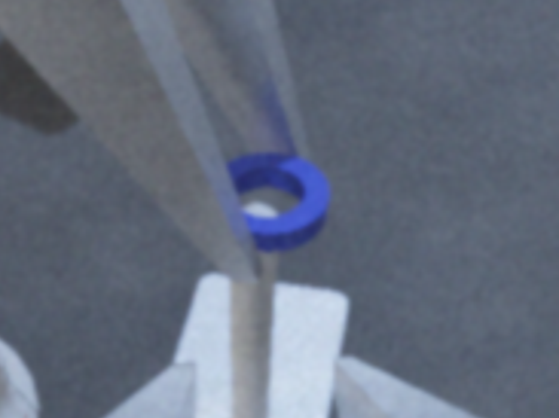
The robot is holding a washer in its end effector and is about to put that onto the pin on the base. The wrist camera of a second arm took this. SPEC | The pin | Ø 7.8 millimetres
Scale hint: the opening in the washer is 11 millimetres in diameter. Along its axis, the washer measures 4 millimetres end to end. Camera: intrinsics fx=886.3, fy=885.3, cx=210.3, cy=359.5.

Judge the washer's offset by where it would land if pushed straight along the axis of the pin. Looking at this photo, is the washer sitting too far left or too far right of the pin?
It's sitting too far right.
